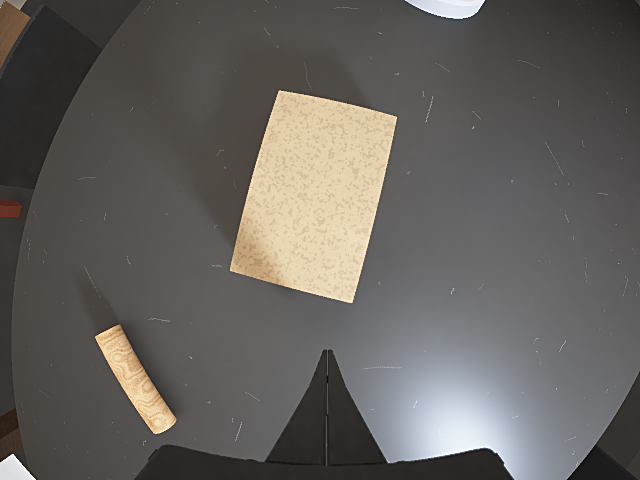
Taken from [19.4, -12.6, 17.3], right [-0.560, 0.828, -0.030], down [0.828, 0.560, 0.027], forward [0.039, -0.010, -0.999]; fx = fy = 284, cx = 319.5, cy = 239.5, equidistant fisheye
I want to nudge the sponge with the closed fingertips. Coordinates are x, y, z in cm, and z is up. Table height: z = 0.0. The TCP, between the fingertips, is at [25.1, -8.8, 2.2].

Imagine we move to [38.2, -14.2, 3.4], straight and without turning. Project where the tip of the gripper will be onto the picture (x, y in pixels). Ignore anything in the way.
[160, 438]

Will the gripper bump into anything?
No

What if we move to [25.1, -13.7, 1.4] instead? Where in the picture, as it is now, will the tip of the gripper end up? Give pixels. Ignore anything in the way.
[258, 303]

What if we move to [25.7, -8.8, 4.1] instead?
[321, 377]

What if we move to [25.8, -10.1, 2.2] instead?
[302, 350]

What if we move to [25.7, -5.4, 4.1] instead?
[373, 405]

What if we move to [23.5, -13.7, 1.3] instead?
[273, 280]

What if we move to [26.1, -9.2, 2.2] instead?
[311, 363]
